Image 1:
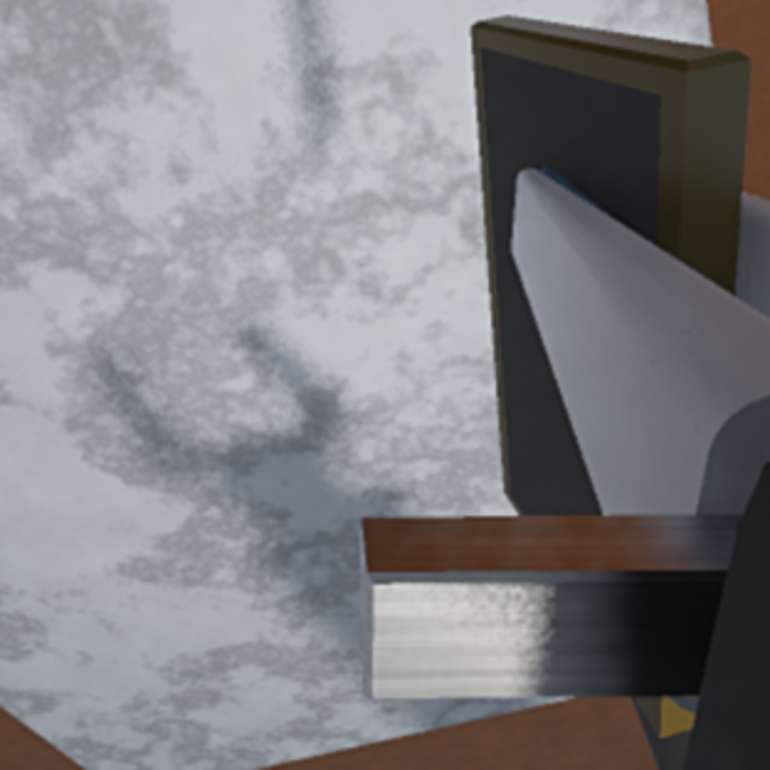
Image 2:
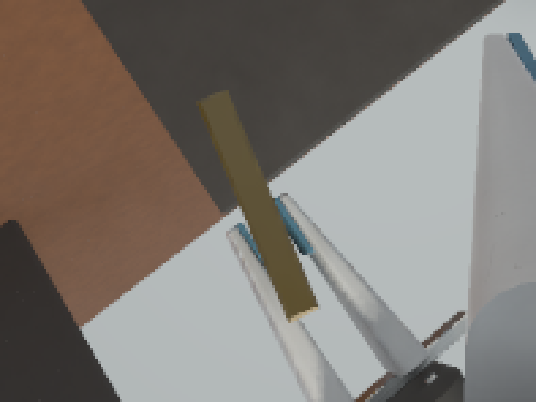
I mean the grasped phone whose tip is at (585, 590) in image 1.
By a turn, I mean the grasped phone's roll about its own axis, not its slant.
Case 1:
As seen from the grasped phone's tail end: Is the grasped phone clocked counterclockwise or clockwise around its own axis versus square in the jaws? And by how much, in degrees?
counterclockwise, 11 deg

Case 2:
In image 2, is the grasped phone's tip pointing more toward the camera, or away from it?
toward

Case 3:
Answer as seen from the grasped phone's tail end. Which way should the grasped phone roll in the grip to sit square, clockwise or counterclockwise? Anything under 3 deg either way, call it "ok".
clockwise

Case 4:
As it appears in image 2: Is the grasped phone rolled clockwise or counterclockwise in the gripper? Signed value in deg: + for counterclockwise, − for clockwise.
-11

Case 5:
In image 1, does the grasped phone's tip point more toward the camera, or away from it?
away
